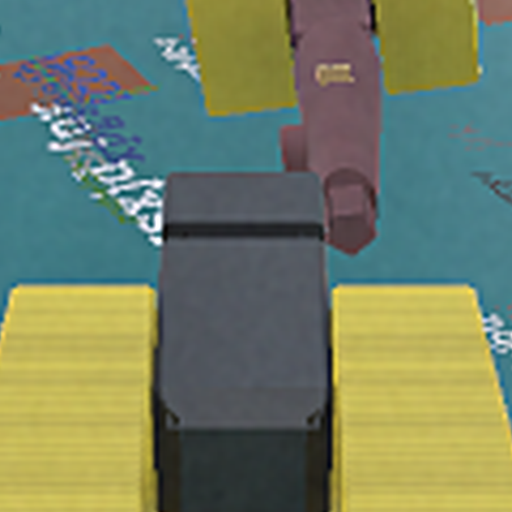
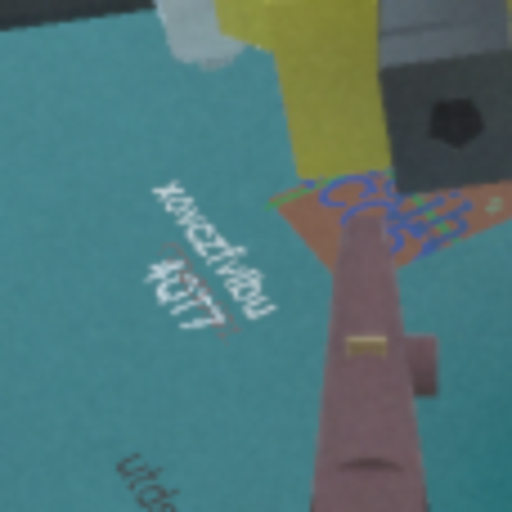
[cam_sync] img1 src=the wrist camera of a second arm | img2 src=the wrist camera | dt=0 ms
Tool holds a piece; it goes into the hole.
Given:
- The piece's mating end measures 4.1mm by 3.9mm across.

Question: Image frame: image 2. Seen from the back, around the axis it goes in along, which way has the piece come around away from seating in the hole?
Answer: Clockwise
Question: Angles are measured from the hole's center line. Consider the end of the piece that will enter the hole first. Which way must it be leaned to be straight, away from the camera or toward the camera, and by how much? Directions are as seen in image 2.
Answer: Away from the camera, 10°
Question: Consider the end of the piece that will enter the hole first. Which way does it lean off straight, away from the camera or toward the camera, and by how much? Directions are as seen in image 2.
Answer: Toward the camera, 10°
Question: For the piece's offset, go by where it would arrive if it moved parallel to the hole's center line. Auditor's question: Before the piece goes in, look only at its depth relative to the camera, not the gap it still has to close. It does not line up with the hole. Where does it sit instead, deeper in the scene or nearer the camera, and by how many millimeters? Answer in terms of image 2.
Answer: Deeper in the scene, 5.8 mm
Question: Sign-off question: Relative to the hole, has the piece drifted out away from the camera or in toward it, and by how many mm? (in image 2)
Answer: Out away from the camera, 5.8 mm
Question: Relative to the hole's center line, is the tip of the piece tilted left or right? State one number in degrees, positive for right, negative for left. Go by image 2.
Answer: 0
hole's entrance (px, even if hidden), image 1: (243, 237)
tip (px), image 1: (349, 233)
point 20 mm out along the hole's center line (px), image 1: (243, 84)
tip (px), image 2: (364, 232)
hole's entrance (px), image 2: (456, 124)
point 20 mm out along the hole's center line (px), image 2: (466, 243)
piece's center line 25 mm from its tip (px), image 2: (368, 455)
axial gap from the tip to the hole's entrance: 6.8 mm
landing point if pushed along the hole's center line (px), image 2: (364, 192)
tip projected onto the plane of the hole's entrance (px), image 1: (354, 290)
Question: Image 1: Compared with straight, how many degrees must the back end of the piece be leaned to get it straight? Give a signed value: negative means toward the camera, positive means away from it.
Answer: -10°
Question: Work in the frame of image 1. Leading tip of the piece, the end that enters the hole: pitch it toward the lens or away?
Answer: Away
